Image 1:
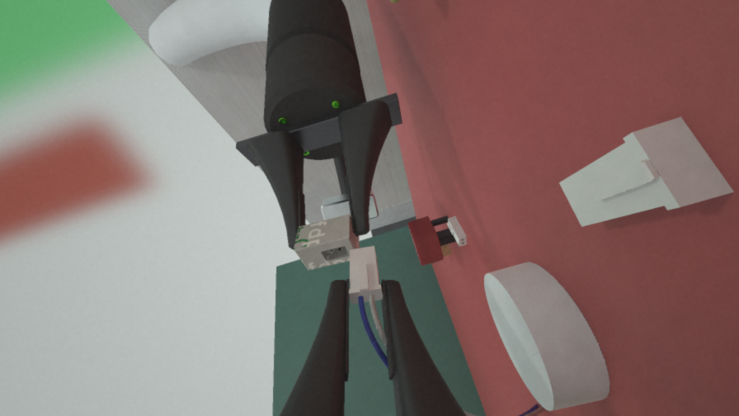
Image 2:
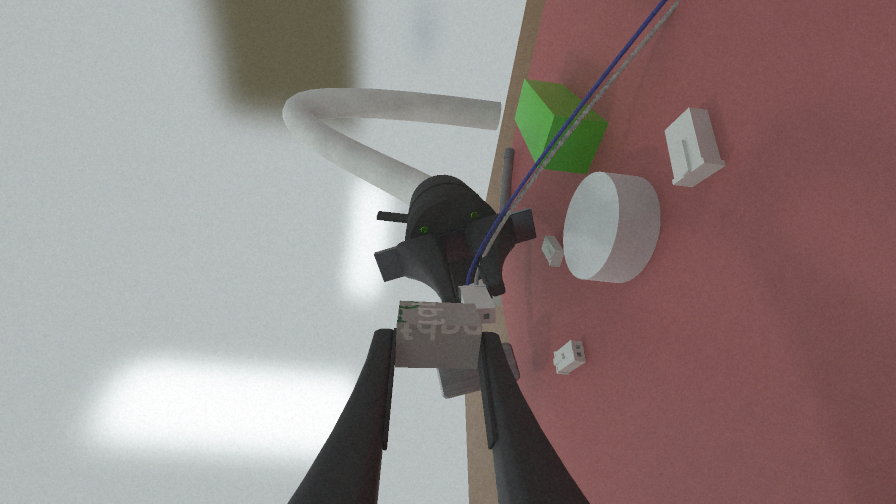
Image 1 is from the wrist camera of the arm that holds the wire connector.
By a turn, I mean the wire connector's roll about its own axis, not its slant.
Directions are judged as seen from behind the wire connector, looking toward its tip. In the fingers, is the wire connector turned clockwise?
No

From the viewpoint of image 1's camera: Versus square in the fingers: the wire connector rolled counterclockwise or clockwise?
Counterclockwise

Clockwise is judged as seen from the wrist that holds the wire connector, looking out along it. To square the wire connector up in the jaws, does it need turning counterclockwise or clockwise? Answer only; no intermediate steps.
Clockwise

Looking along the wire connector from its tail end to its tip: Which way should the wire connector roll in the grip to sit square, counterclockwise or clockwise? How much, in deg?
13° clockwise

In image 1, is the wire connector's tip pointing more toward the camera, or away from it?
Away
